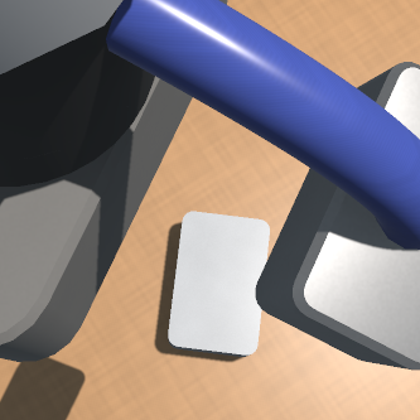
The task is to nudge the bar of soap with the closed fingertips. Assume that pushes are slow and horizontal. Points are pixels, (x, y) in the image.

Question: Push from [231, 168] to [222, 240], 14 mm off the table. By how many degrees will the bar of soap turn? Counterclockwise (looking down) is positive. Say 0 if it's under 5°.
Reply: 0
